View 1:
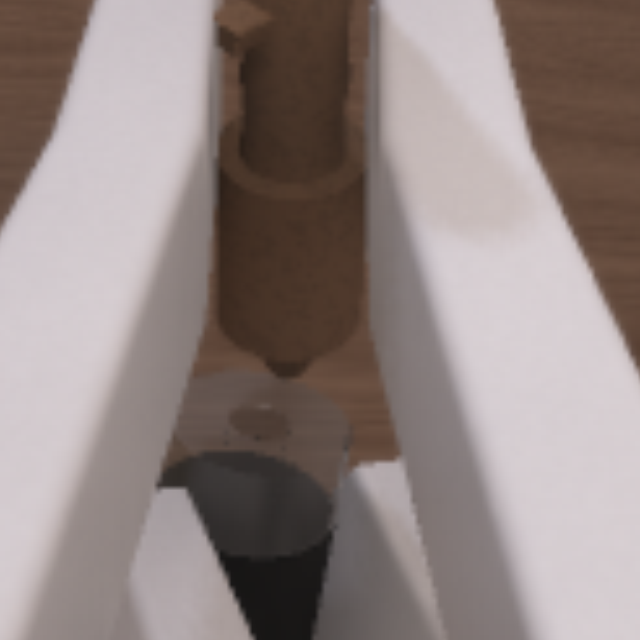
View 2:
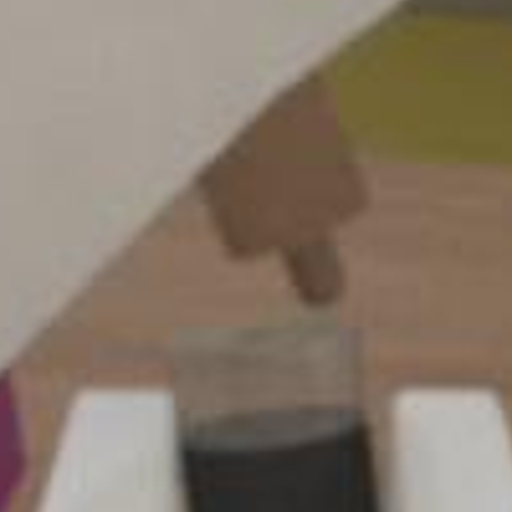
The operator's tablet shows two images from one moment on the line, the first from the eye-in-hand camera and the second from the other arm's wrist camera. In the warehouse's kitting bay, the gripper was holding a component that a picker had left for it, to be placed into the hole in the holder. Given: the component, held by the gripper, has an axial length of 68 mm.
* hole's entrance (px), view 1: (259, 421)
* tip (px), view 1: (287, 366)
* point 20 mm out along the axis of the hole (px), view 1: (298, 204)
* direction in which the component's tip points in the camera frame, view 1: [-0.04, 0.84, 0.54]
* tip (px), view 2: (327, 300)
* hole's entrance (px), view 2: (259, 334)
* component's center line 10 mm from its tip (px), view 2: (282, 188)
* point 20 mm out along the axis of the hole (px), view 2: (225, 82)
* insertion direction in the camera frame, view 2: [0.13, 0.97, 0.18]
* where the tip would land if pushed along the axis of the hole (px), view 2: (329, 315)
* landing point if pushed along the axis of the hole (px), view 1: (284, 379)
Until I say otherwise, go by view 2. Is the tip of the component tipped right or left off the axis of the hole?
right
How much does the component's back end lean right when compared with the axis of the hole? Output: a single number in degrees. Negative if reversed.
-14
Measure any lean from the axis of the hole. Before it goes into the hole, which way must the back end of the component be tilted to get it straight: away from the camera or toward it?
The back end must be tilted 7° away from the camera.
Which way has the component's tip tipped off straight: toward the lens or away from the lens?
Away from the lens, by 7°.
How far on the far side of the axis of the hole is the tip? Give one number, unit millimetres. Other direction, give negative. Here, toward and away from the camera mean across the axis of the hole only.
+5
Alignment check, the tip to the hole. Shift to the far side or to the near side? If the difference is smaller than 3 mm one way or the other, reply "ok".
near side
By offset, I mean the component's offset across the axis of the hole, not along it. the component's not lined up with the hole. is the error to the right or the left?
to the right
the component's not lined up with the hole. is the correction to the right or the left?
to the left
